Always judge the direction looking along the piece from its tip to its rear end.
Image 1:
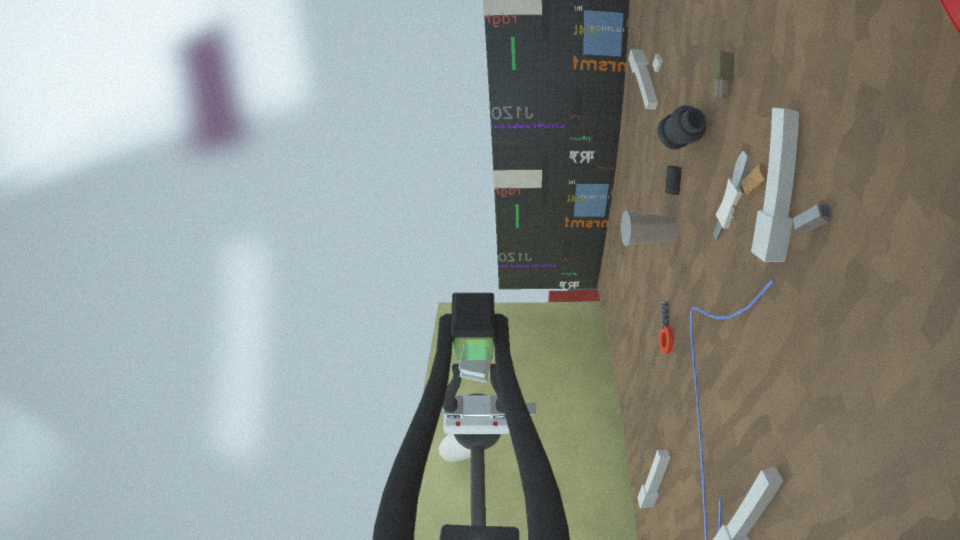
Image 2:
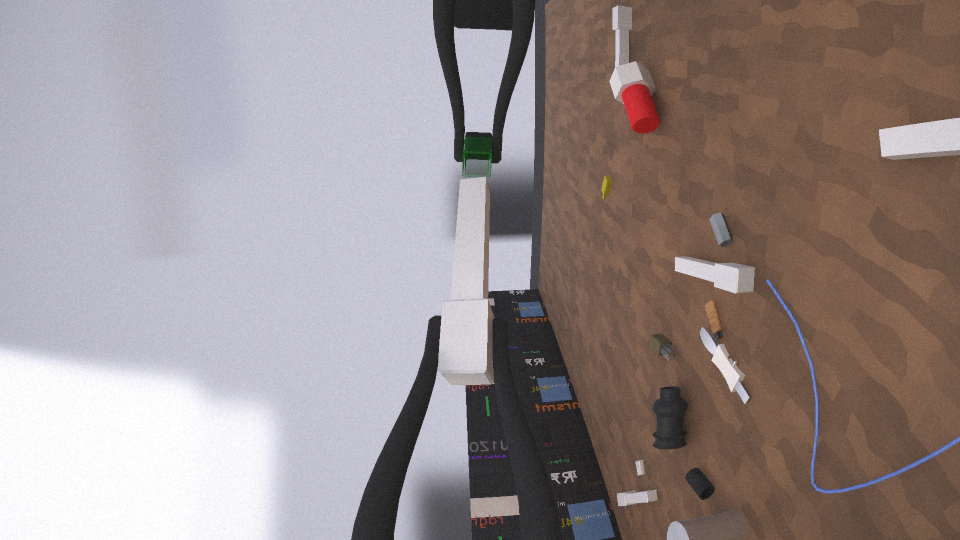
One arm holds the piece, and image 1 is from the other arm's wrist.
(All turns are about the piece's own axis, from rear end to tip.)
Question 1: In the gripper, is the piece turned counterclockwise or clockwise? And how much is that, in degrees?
12° clockwise

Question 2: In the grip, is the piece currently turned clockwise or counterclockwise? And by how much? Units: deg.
12° clockwise
